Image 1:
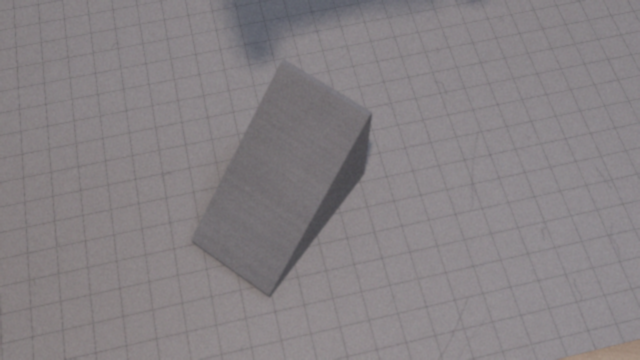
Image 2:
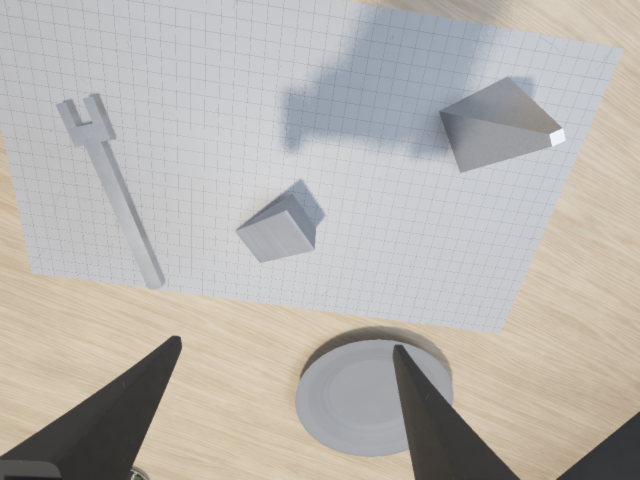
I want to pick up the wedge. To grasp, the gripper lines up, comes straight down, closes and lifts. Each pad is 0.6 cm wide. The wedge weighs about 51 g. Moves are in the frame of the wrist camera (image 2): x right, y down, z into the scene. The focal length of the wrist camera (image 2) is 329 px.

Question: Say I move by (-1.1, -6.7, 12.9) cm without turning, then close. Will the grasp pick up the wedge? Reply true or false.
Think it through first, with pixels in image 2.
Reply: Open fingertips: (237, 202) and (341, 207)
Their height above the table: 2.6 cm
Way in: clear.
The fingers overlap it by 2.1 cm from their tips.
They meet a corner or a slope.
That's too steep for friction to hold.
Answer: false
